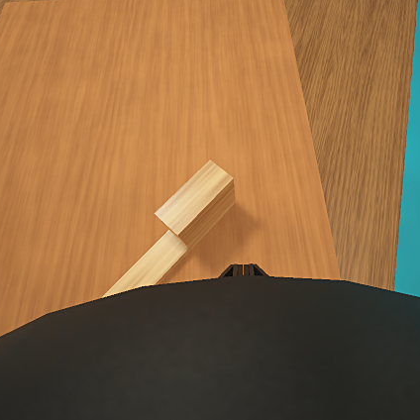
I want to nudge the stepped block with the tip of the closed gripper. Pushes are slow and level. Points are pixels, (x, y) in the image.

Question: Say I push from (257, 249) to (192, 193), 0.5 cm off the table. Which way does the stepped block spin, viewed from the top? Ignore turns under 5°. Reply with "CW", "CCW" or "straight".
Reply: CCW
